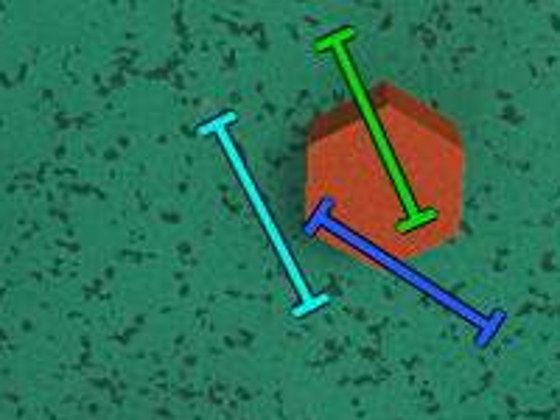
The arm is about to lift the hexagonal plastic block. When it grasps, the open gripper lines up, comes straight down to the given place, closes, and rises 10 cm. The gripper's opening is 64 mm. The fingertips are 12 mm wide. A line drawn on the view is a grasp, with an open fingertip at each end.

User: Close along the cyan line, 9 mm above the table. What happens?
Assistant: The fingers miss it, and close on air.
